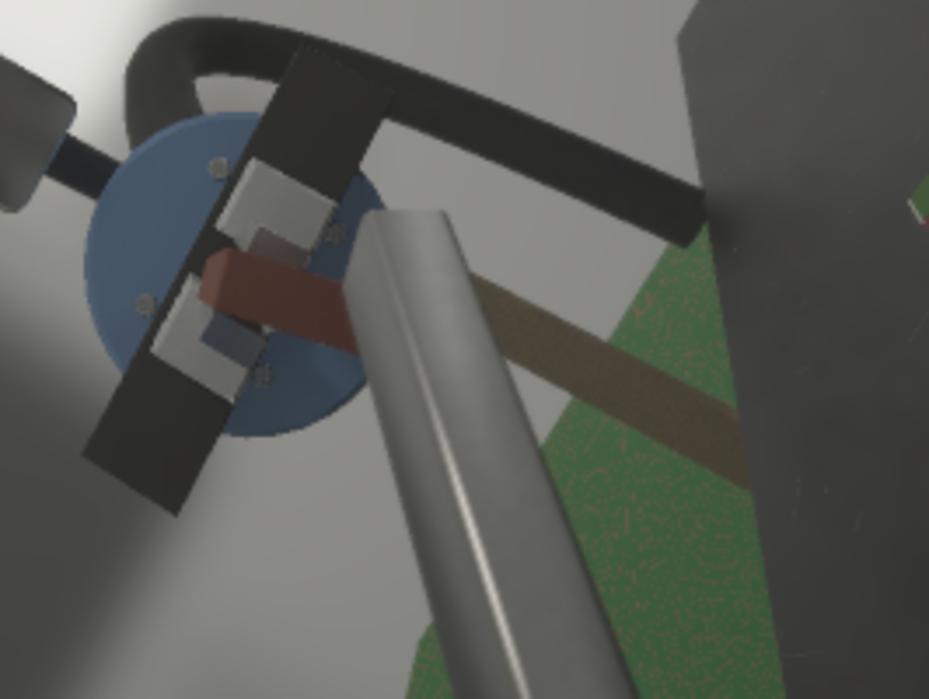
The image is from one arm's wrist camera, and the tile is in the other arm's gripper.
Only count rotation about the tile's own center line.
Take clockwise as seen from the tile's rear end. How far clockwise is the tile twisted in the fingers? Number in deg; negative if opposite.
+13.1

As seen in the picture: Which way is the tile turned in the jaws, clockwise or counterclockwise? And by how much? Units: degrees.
counterclockwise, 13.1 degrees
